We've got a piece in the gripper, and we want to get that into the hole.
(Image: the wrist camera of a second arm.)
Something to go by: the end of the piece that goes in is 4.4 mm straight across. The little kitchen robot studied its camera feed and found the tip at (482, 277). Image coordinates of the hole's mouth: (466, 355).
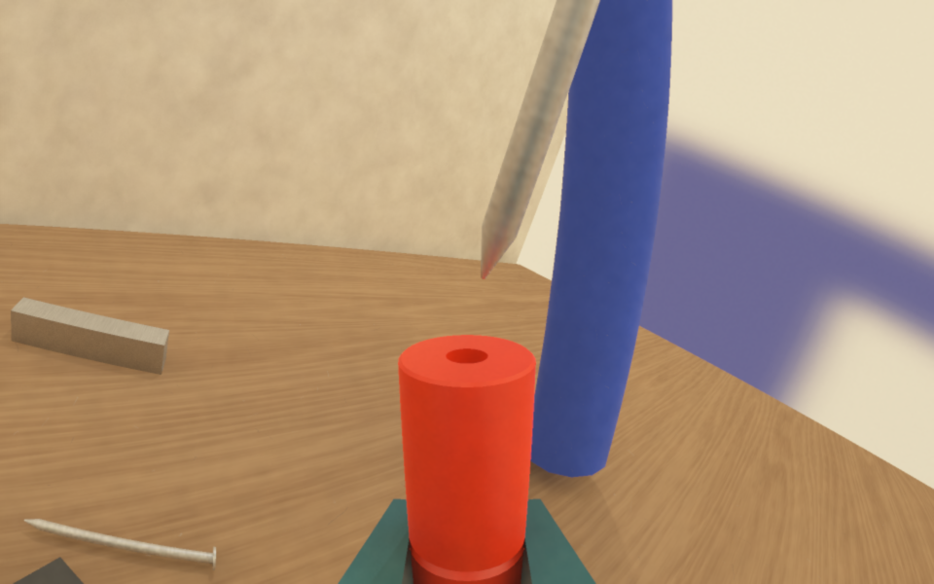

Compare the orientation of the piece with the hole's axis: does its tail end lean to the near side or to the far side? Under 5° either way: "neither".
near side
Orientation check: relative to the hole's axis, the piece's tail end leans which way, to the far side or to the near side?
near side
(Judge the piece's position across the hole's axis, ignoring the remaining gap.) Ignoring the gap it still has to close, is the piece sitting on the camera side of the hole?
No
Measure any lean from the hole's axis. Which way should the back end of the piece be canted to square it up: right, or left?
It should be canted left.
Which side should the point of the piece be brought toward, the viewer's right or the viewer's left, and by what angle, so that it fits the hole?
The viewer's right, 16.6°
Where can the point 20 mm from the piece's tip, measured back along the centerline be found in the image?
(535, 124)
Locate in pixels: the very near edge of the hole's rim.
(466, 363)
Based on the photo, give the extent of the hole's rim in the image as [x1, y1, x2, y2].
[445, 348, 488, 363]
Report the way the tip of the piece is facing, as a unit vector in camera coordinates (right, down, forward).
[-0.28, 0.84, 0.47]
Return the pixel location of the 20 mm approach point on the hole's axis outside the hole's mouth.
(466, 194)
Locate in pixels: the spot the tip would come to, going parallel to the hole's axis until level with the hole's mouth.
(482, 350)
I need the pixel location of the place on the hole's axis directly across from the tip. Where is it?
(466, 281)
